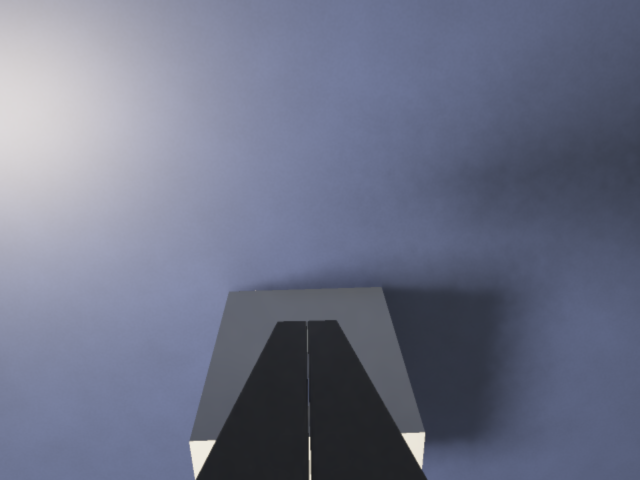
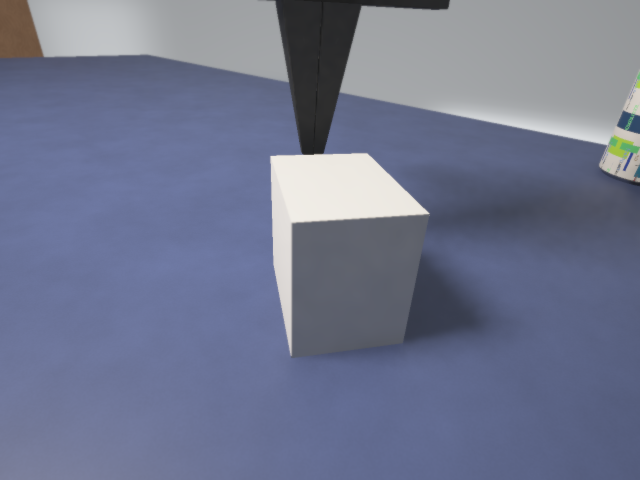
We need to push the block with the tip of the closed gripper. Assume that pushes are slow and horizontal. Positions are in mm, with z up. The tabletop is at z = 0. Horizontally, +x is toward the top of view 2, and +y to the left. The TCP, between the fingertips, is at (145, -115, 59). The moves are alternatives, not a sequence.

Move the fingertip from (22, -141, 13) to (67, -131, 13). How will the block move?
It slides along with almost no turn.

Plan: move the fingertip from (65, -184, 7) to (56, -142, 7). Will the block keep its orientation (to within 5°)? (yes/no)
no

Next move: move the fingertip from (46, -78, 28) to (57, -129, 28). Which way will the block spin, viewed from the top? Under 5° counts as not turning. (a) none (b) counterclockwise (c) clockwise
b
